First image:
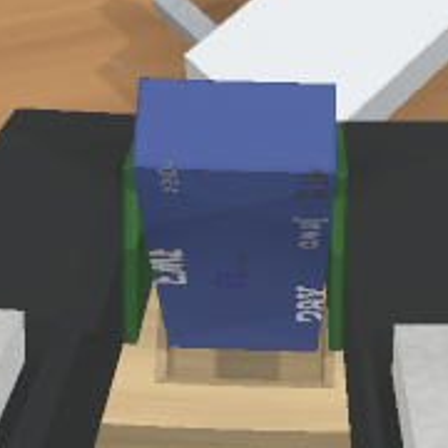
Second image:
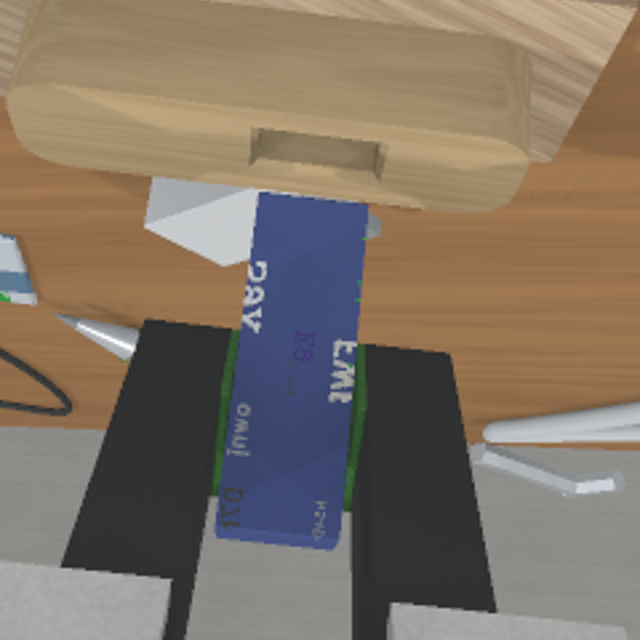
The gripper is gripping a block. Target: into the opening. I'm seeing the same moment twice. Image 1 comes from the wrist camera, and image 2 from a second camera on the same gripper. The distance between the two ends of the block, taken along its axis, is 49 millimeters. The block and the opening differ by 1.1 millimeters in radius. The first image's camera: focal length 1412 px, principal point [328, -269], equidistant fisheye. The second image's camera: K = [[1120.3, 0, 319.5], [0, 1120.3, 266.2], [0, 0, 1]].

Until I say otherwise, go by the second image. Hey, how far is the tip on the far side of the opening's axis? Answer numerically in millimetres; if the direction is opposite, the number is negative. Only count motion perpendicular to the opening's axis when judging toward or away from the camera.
-1
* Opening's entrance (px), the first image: [245, 335]
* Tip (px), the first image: [244, 316]
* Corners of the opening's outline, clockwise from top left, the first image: [169, 292], [325, 296], [324, 378], [164, 373]
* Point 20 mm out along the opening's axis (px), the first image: [242, 277]
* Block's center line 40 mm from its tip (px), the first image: [237, 168]
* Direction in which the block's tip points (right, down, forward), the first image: [-0.04, 0.67, 0.74]
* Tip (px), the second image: [312, 209]
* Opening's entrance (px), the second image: [317, 155]
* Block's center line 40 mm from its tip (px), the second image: [283, 474]
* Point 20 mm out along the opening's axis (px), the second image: [304, 275]
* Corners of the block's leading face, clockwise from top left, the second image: [258, 190], [369, 203], [362, 227], [257, 214]
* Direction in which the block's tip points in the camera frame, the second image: [0.09, -0.91, 0.39]
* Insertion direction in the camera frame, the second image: [0.09, -0.91, 0.39]
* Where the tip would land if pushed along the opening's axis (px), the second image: [318, 153]
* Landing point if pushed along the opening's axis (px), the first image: [245, 342]
